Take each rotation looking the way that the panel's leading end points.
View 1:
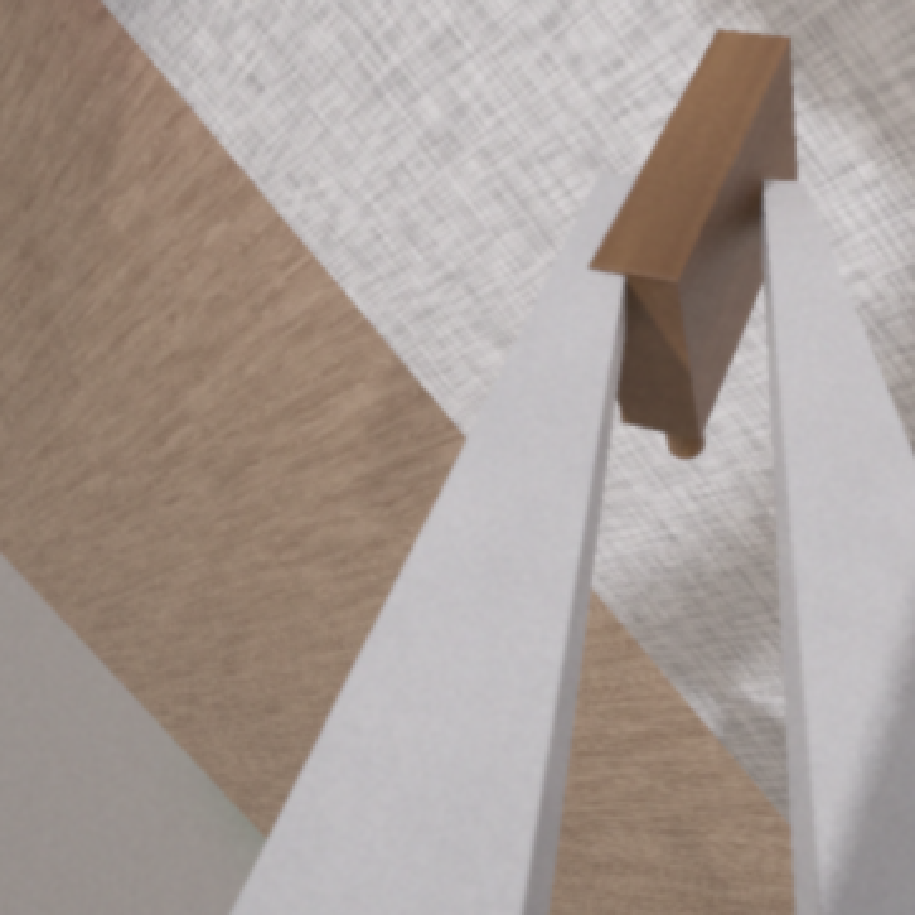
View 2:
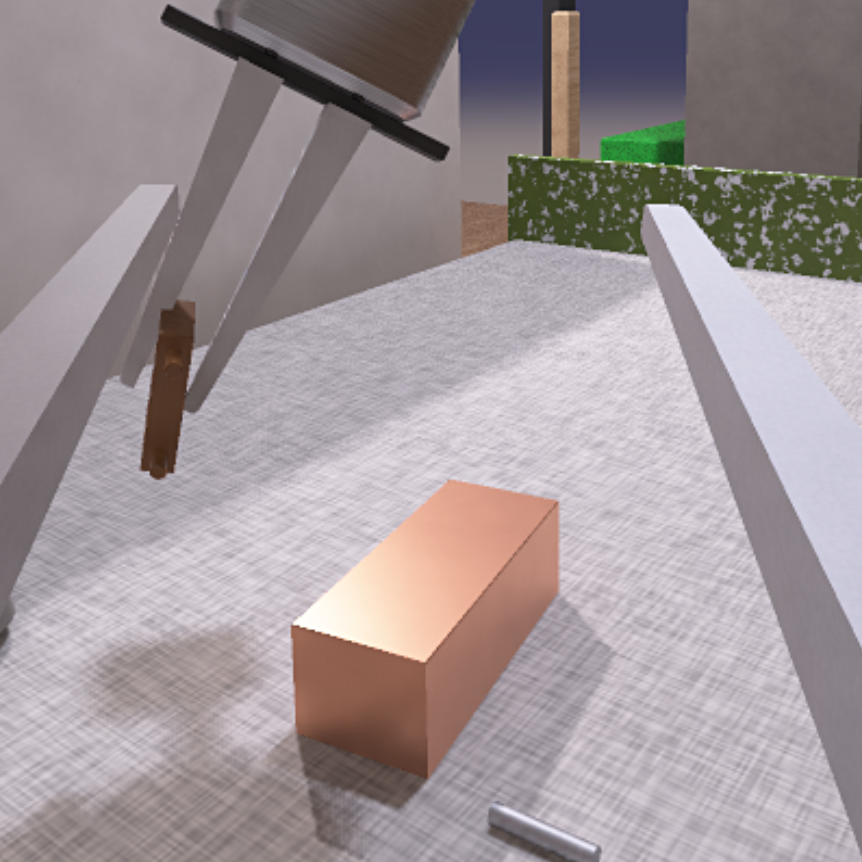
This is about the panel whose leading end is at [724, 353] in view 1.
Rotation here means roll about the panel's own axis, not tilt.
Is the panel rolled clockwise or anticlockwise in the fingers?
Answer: clockwise
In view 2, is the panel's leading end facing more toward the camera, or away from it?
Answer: toward
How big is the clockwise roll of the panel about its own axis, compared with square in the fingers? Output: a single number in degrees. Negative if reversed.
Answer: +16.8
